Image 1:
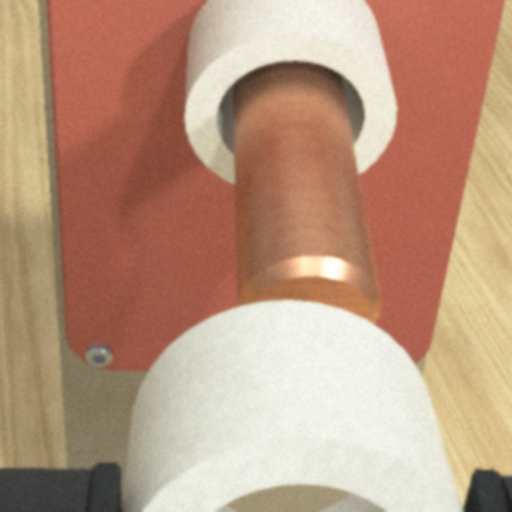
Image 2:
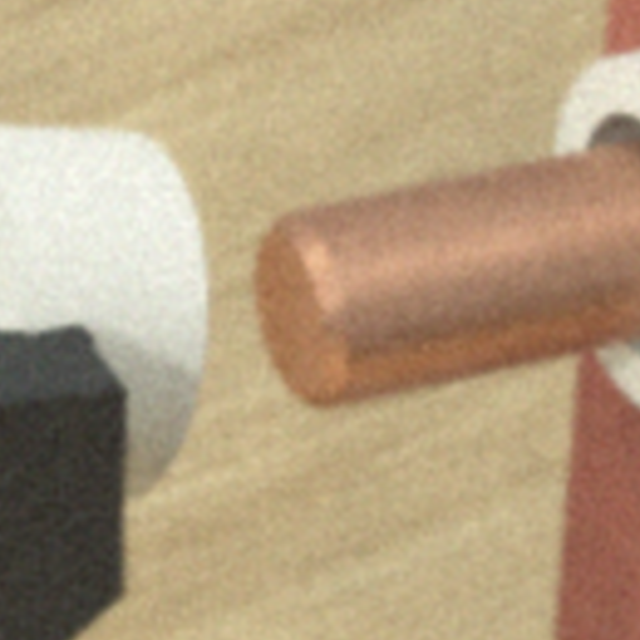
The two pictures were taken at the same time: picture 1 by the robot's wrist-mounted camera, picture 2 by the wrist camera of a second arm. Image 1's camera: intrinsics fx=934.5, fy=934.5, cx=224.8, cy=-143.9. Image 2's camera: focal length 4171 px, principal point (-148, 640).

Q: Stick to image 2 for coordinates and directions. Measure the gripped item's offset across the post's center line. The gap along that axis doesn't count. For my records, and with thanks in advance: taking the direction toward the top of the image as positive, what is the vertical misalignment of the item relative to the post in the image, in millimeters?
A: +2.1 mm

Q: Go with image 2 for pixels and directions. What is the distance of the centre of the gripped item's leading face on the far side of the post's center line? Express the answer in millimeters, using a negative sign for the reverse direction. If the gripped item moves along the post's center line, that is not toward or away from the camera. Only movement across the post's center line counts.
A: 2.6

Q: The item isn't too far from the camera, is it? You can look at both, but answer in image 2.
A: Yes, it is.

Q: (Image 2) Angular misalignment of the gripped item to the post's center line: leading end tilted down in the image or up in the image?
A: Down

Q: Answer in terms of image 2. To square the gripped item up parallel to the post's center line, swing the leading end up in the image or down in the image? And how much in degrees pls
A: Up, 12°

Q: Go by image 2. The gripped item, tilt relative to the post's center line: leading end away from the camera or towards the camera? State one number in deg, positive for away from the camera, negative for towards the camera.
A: 9

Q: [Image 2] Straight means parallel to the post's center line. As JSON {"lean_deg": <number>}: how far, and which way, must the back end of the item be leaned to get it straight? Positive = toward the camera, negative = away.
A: {"lean_deg": -9}
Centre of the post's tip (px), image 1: (310, 317)
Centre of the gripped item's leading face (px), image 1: (281, 430)
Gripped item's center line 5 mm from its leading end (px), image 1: (286, 482)
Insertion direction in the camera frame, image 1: [-0.01, -0.46, 0.89]
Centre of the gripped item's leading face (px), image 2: (121, 319)
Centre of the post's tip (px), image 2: (289, 315)
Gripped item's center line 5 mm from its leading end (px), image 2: (55, 318)
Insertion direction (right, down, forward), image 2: [0.94, -0.22, 0.26]
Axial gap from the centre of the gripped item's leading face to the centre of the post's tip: 10.8 mm
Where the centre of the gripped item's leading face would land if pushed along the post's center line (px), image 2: (268, 287)
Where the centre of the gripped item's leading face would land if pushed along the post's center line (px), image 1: (274, 314)
